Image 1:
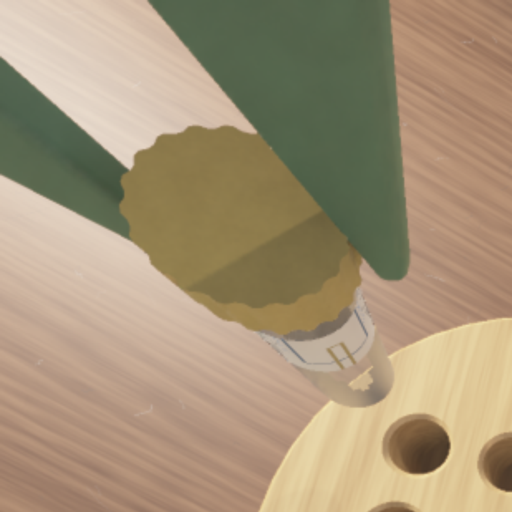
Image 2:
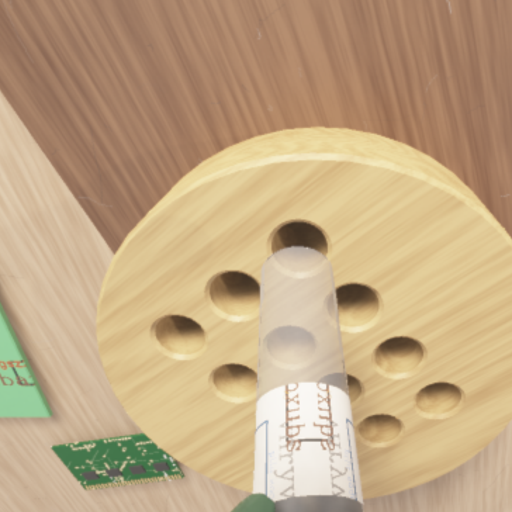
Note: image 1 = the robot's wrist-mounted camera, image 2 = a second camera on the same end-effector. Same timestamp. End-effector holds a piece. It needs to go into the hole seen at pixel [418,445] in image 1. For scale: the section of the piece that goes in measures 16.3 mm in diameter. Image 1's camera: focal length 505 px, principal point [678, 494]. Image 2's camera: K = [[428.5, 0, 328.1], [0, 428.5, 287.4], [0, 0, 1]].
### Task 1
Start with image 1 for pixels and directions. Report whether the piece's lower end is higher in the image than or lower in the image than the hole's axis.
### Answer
higher
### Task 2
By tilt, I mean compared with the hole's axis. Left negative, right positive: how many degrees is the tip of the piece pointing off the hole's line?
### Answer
-14°
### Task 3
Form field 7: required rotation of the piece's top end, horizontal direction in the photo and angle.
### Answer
Left, 14°
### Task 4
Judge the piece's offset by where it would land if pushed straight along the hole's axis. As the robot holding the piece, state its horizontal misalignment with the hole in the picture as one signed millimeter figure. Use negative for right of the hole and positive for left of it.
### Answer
+5 mm
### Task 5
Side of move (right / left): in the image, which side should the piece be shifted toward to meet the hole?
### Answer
Right
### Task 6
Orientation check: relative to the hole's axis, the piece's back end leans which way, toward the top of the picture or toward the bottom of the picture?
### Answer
down
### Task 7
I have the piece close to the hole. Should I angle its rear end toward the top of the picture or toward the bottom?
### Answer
Top
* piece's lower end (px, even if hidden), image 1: [355, 374]
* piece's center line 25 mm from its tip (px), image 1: [332, 341]
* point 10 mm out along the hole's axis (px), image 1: [406, 435]
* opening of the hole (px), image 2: [299, 249]
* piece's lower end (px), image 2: [297, 271]
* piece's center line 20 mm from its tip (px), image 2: [300, 342]
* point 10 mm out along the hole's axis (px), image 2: [297, 265]
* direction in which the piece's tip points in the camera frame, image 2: [-0.08, -0.72, 0.69]
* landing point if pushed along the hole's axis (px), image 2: [304, 219]
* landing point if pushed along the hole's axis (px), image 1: [401, 416]
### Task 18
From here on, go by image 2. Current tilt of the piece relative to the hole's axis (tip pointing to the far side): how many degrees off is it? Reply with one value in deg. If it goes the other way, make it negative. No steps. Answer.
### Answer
-14
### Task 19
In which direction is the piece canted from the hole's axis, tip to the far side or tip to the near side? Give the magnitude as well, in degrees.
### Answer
14 degrees to the near side
